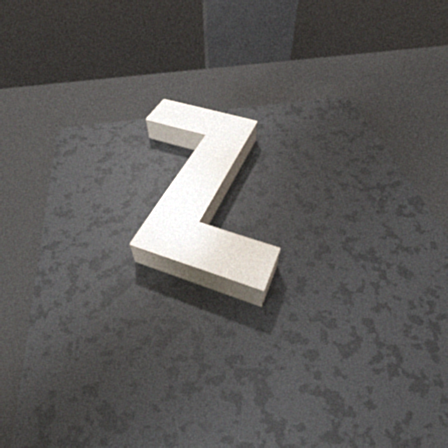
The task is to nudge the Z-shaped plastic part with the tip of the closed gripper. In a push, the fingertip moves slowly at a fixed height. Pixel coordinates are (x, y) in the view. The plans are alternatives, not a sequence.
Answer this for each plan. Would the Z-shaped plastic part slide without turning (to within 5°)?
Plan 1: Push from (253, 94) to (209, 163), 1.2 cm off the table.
Yes.
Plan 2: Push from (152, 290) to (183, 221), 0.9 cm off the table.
Yes.
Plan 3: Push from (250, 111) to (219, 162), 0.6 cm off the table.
Yes.
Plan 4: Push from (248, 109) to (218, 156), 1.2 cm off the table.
Yes.
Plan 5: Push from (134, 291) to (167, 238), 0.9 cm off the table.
Yes.
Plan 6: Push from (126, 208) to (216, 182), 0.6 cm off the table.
No.
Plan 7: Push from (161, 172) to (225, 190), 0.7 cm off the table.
Yes.
